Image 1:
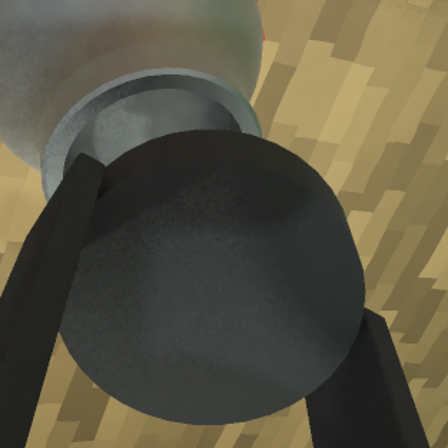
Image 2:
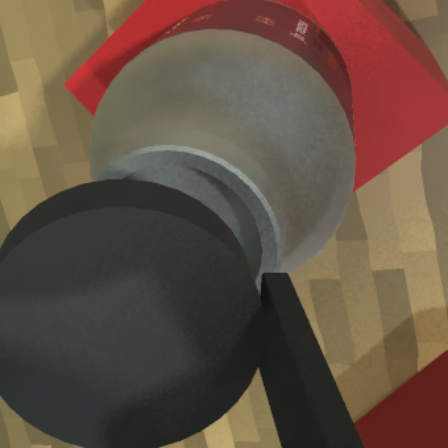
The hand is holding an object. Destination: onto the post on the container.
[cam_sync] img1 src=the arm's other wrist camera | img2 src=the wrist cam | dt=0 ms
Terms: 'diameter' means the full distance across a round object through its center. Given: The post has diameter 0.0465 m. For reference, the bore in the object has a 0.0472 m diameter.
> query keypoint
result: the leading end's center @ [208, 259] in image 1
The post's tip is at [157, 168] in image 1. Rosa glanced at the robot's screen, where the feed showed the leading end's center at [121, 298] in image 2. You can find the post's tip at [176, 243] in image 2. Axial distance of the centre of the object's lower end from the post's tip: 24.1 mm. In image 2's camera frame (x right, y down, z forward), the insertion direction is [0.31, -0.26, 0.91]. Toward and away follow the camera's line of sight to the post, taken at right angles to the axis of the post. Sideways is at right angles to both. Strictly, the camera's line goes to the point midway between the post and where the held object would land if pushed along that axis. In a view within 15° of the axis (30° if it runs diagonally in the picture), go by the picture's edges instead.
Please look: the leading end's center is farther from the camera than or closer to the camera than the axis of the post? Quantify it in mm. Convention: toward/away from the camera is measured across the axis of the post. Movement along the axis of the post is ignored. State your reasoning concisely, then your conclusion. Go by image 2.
Image 2: leading end at [121, 298], post at [176, 243]
Image 1: leading end at [208, 259], post at [157, 168]
Let g be the gap along the axis, d the offset away from image 2's camera, and s the offset to the right in image 2
s ≈ -4.9 mm
In image 2 it looks 14.4 mm out along the axis: 0.53 g + 0.85 d + 0.03 s = 14.4
In image 1 it looks 18.2 mm out along the axis: 0.64 g - 0.29 d - 0.72 s = 18.2
Solving: g = 23.9 mm, d = 2.2 mm
=> 2.2 mm farther

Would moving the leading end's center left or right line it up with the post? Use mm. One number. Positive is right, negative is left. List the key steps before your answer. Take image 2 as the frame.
Leading end at [121, 298], post at [176, 243]
Gap along the axis ≈ 24.1 mm
Pushed straight on, it lands at [153, 239]
Its miss has a component of 22.0 px left
Scale that way ≈ 4.46 px/mm
Offset = 22.0 / 4.46 = 4.9 mm
=> 4.9

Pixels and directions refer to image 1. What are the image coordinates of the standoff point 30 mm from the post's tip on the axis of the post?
[191, 277]

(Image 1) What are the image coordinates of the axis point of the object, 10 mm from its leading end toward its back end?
[208, 295]

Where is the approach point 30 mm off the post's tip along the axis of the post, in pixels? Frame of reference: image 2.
[139, 321]

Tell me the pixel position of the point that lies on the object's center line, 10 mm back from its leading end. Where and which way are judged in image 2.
[121, 332]

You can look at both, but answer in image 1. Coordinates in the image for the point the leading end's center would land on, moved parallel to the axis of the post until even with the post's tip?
[179, 175]

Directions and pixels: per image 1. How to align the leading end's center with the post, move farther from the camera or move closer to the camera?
Closer

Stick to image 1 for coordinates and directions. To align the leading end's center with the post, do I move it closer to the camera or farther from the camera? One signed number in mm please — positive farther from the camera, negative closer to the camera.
-3.8

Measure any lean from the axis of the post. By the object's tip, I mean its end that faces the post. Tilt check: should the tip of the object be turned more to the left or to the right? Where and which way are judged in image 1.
left
